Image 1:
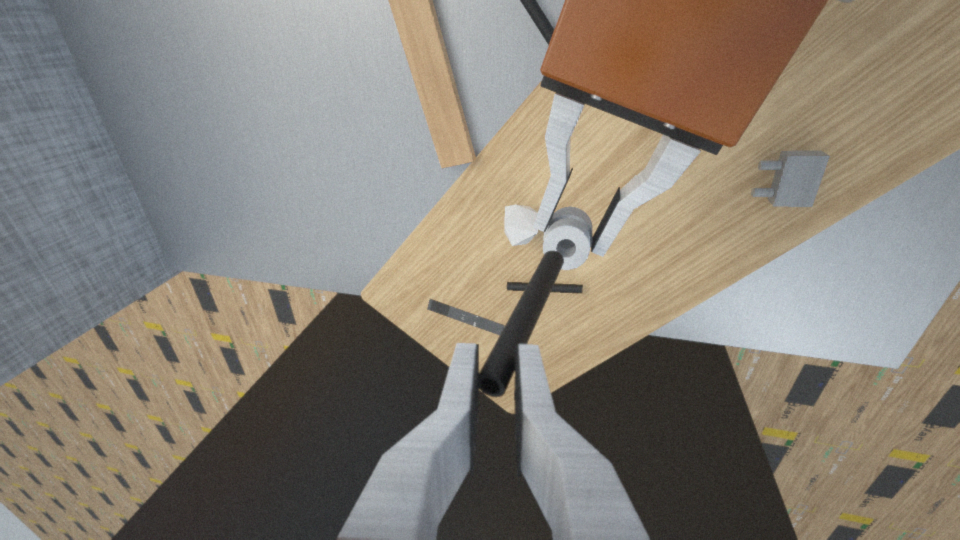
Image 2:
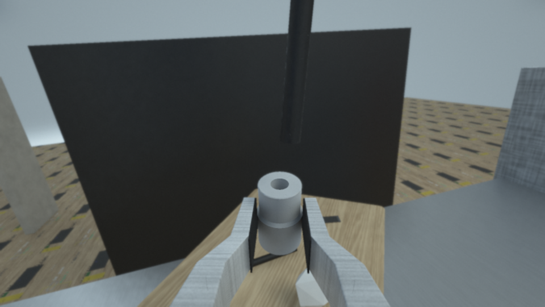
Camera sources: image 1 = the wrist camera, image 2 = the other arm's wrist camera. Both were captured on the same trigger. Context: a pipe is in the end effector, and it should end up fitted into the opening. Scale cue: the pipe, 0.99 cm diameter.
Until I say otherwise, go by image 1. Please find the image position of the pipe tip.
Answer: (553, 259)
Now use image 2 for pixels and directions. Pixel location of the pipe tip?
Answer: (289, 141)
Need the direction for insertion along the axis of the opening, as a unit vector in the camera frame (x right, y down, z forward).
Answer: [0.02, 0.86, 0.50]
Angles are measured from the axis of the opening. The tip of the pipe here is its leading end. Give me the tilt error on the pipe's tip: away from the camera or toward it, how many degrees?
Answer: Toward the camera, 14°
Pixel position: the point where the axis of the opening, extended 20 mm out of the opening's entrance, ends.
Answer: (279, 152)
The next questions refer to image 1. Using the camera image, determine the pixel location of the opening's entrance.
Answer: (566, 248)
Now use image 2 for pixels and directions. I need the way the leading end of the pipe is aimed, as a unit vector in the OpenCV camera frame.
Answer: [-0.06, 0.96, 0.29]
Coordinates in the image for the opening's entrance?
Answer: (279, 183)
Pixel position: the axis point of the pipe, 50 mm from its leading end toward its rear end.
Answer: (299, 28)
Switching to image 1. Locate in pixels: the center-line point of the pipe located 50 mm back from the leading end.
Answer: (521, 324)
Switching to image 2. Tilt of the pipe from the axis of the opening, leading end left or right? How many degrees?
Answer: left, 4 degrees
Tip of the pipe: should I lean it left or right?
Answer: Right.
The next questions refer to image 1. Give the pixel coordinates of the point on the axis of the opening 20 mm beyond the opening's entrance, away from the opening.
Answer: (564, 260)
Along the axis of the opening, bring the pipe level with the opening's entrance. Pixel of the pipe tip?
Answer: (557, 243)
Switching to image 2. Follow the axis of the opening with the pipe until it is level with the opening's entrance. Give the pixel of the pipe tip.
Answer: (288, 184)
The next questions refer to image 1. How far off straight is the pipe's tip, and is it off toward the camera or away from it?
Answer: 12°, toward the camera
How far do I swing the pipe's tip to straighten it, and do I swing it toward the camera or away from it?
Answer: 12°, away from the camera
